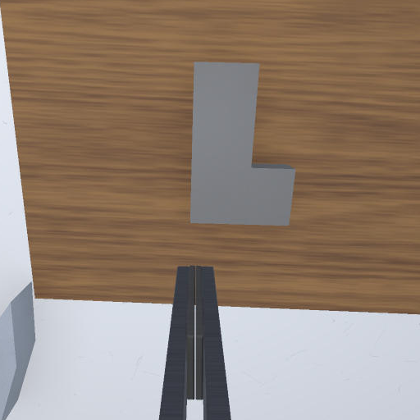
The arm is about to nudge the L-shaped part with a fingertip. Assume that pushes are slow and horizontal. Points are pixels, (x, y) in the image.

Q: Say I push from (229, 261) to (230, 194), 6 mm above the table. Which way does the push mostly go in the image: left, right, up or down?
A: up

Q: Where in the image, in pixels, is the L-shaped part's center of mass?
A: (231, 158)

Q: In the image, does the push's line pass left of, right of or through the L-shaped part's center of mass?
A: Through it

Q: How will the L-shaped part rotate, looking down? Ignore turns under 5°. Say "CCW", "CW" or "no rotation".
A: no rotation
